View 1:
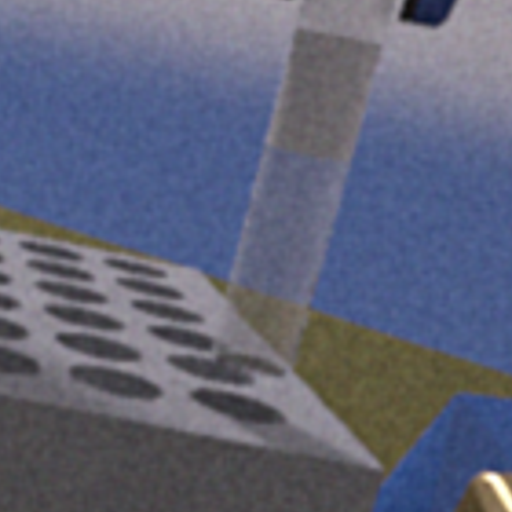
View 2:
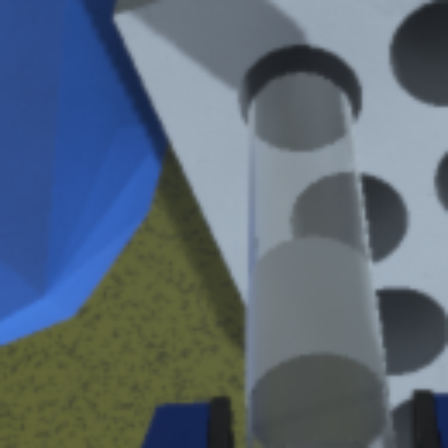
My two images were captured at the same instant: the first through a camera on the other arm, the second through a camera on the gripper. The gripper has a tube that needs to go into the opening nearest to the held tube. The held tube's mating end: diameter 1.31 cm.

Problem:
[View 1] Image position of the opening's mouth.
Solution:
(237,406)
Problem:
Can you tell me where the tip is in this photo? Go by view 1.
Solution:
(250,364)
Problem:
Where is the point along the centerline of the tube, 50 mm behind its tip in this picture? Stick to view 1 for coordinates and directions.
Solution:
(332,60)
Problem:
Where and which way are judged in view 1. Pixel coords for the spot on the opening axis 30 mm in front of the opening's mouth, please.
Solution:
(287,234)
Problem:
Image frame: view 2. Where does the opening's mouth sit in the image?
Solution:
(300,99)
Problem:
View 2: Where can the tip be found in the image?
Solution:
(299,114)
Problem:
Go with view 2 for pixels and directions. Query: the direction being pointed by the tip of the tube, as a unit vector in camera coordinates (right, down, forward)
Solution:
[-0.03, -0.43, 0.90]
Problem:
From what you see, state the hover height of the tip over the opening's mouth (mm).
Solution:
8.1 mm
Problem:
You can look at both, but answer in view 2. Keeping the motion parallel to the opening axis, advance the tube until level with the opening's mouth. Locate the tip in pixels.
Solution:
(299,82)
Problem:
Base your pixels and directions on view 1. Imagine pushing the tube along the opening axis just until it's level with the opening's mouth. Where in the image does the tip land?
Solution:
(237,410)
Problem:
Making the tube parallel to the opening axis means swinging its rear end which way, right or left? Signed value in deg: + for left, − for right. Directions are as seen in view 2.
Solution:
+1
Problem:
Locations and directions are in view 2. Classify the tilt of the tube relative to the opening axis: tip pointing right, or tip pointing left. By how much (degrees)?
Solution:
left, 1°
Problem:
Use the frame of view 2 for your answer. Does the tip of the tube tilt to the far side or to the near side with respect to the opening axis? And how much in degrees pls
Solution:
far side, 1°
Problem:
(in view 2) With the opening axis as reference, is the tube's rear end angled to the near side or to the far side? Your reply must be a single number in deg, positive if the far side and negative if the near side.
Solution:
-1
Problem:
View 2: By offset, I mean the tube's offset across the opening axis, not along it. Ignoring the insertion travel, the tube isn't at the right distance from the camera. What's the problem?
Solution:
It's too close to the camera.
